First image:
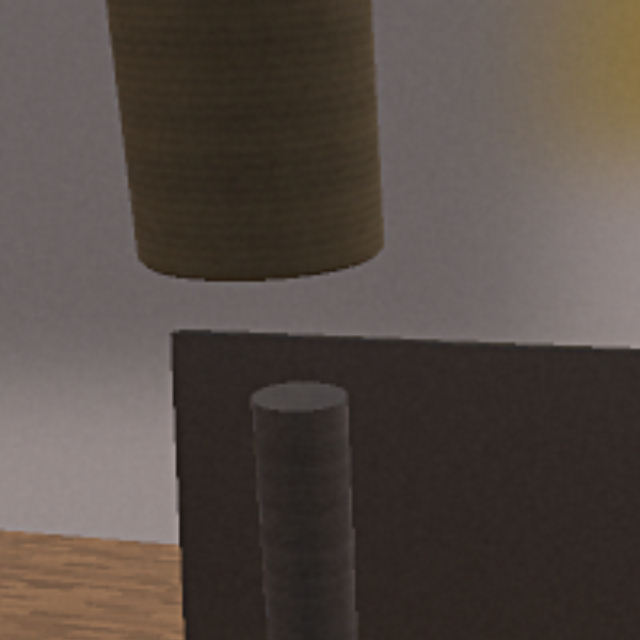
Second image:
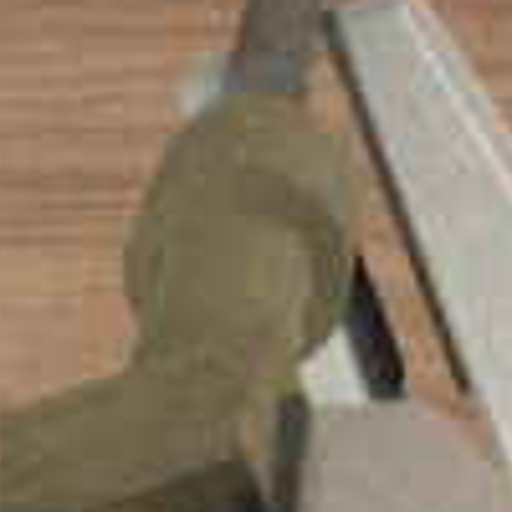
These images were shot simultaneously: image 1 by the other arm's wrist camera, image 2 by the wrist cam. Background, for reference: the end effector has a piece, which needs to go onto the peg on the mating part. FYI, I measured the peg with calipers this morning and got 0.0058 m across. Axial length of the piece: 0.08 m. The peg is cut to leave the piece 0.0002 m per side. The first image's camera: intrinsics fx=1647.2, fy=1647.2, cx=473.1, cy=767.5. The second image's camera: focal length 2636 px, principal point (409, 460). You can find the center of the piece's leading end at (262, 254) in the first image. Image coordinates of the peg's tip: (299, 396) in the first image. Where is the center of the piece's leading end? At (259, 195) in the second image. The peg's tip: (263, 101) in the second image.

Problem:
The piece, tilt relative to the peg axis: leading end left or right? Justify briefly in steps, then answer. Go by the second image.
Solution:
Leading end at (259, 195)
30 mm back along its center line: (213, 357)
If it were straight, that would be at (228, 357)
The difference has a component of 15.3 px left
At about 18.4 px/mm, that's 15.3 / 18.4 = 0.8 mm
Its tail end leans asin(0.8 / 30) = 2° that way, so its leading end points right
So: Right
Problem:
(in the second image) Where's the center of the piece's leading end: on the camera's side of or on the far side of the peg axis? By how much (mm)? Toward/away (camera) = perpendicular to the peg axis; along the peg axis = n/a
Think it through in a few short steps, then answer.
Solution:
The second image: leading end at (259, 195), peg at (263, 101)
The first image: leading end at (262, 254), peg at (299, 396)
Let g be the gap along the axis, d the offset away from the second image's camera, and s the offset to the right in the second image
s ≈ 0.9 mm
In the second image it looks 6.0 mm out along the axis: 0.26 g + 0.96 d - 0.01 s = 6.0
In the first image it looks 7.8 mm out along the axis: 0.96 g - 0.23 d - 0.19 s = 7.8
Solving: g = 9.2 mm, d = 3.8 mm
So: Far side, 3.8 mm
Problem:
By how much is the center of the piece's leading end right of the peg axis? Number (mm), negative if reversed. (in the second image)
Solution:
0.9
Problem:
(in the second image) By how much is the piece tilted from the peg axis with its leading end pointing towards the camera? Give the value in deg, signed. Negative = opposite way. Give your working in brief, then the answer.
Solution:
Leading end at (259, 195)
30 mm back along its center line: (213, 357)
If it were straight, that would be at (228, 357)
The difference has a component of 3.1 px away from the camera
At about 17.15 px/mm, that's 3.1 / 17.15 = 0.2 mm
Its tail end leans asin(0.2 / 30) = 0° that way
So: 0
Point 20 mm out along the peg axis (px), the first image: (280, 35)
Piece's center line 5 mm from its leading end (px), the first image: (253, 159)
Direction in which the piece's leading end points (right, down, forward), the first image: [0.03, 0.87, 0.49]
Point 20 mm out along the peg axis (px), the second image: (245, 186)
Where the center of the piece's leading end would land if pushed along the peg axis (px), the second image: (266, 156)
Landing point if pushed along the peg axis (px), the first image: (272, 415)
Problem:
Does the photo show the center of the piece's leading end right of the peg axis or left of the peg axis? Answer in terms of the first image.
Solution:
Left
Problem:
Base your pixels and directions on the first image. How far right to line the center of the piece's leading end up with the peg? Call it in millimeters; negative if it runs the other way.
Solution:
1.7
